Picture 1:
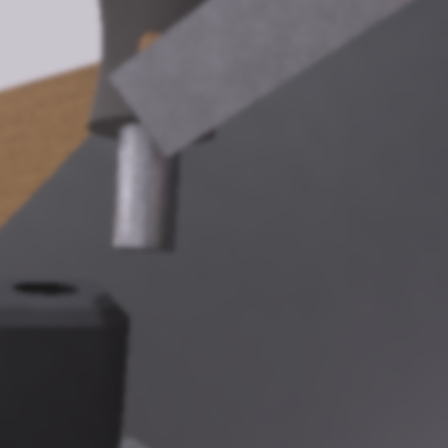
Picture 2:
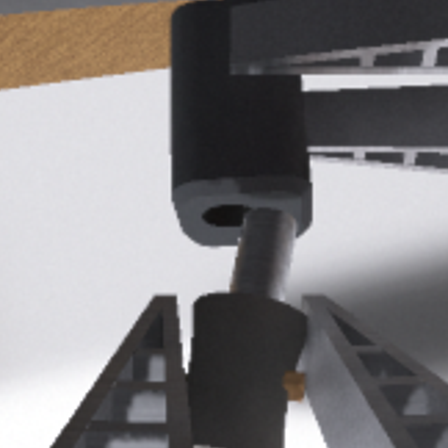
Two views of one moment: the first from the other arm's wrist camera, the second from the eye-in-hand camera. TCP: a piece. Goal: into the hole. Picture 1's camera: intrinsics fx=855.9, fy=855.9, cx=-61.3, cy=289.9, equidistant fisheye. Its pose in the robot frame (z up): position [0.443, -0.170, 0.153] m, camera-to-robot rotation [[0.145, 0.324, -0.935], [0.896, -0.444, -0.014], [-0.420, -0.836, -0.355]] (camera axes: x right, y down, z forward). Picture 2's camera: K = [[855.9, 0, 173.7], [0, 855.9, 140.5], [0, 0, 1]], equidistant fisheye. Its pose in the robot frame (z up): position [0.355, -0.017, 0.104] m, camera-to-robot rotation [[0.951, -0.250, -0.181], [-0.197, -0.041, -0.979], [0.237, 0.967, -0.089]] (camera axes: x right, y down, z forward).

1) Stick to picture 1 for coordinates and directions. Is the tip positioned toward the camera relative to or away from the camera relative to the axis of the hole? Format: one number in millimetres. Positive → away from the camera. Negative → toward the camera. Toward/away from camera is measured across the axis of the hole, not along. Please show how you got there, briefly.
Picture 1: tip at (144, 250), hole at (45, 288)
Picture 2: tip at (271, 220), hole at (229, 216)
Let g be the gap along the axis, d the offset away from picture 1's camera, and s the offset to the right in picture 1
s ≈ 13.0 mm
In picture 1 it looks 5.4 mm out along the axis: 0.98 g + 0.2 d - 0.01 s = 5.4
In picture 2 it looks 6.2 mm across the axis (right is positive): -0.99 d + 0.12 s = 6.2
Solving: g = 6.6 mm, d = -4.7 mm
Final answer: -4.7
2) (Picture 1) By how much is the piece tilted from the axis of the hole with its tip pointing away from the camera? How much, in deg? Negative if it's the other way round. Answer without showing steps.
-13
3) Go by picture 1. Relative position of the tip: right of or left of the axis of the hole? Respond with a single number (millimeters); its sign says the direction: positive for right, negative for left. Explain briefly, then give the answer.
Tip at (144, 250), hole at (45, 288)
Gap along the axis ≈ 6.6 mm
Pushed straight in, it lands at (141, 300)
Its miss has a component of 96.6 px right
Scale that way ≈ 7.41 px/mm
Offset = 96.6 / 7.41 = 13.0 mm
Final answer: +13.0
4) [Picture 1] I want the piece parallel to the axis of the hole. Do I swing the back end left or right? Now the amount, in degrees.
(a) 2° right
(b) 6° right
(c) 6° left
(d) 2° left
d
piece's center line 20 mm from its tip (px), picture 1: (152, 100)
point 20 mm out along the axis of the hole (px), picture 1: (49, 142)
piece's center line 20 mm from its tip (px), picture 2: (246, 344)
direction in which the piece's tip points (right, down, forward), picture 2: [0.22, -0.83, 0.52]
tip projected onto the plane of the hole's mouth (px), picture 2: (268, 181)
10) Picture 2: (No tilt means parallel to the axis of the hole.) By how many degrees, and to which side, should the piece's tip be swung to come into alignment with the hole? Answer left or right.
13 degrees, left
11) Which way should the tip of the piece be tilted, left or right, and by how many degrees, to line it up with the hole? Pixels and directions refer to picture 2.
Left, 13 degrees
